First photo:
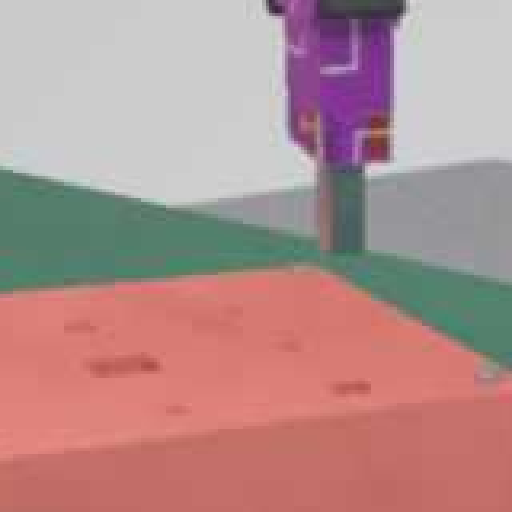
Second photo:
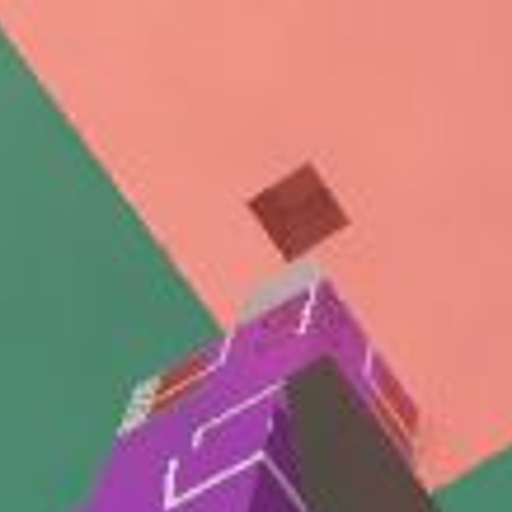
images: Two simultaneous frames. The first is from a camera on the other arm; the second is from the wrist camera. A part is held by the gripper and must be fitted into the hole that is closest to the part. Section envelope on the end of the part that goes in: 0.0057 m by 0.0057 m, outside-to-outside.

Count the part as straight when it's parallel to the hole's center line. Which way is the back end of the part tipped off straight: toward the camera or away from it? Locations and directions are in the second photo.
The back end is tipped away from the camera.
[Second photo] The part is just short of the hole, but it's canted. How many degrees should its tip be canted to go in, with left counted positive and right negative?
+7.4°
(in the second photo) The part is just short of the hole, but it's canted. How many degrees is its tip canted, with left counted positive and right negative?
-7.4°
